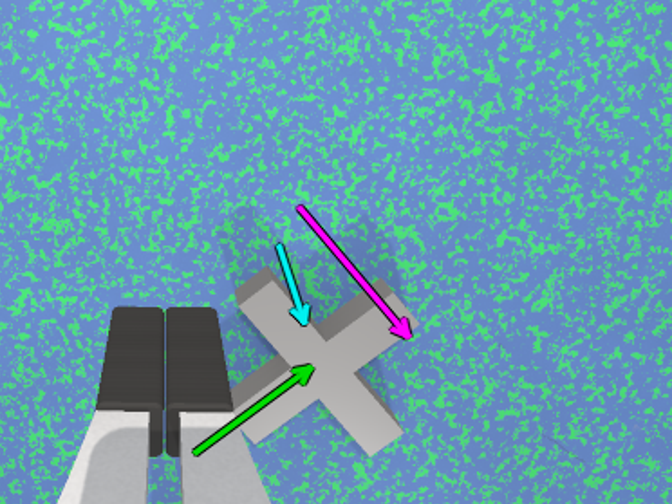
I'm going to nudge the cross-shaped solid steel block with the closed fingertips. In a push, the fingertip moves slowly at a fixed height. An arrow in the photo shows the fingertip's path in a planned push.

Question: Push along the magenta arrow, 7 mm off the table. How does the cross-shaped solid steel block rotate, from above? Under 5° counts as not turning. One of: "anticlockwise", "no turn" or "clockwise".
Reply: clockwise
